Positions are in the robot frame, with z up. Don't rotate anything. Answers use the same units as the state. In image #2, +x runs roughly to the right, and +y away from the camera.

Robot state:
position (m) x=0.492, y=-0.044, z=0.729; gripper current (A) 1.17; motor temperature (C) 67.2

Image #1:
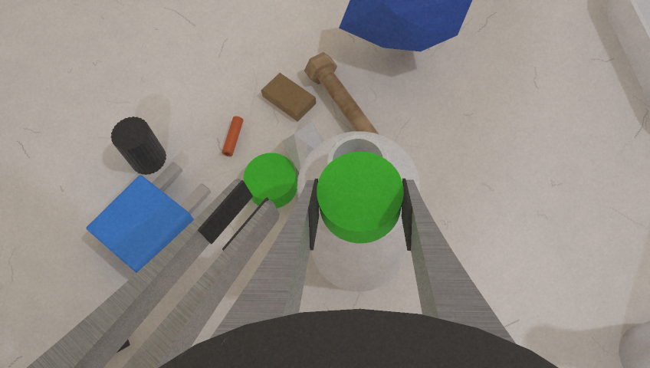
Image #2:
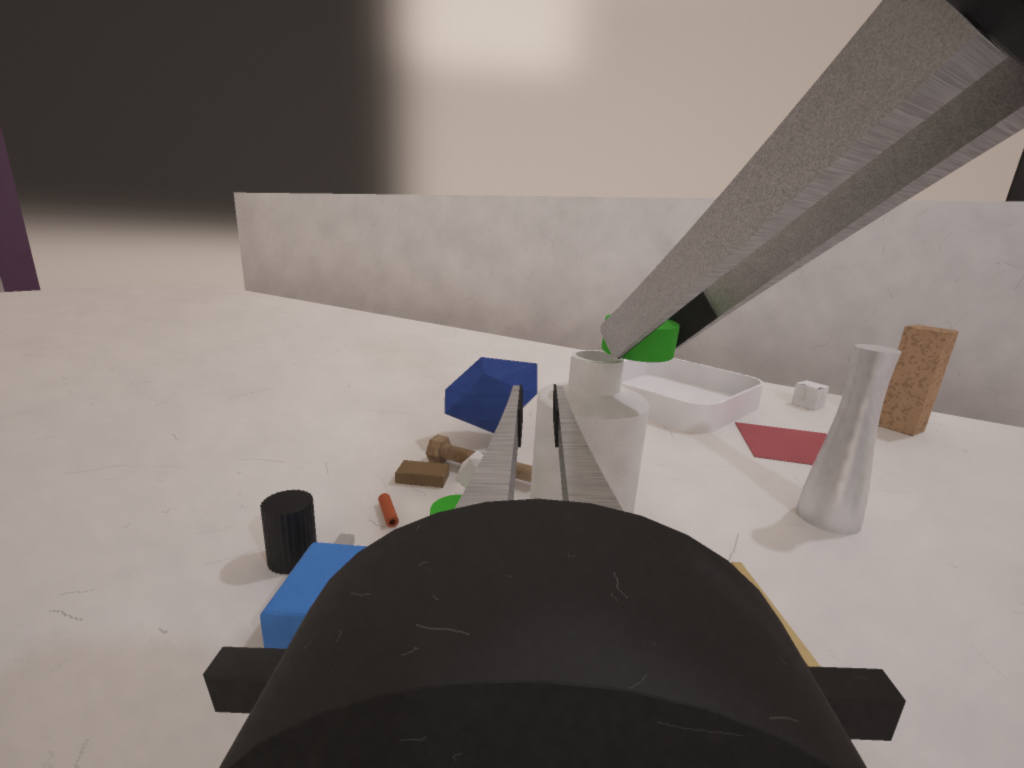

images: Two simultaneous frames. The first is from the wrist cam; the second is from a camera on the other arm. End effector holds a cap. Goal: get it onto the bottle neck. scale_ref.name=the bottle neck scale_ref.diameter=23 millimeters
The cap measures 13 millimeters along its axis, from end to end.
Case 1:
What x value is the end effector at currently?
0.492 m

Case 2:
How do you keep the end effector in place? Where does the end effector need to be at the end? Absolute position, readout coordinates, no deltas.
x=0.492, y=-0.044, z=0.729
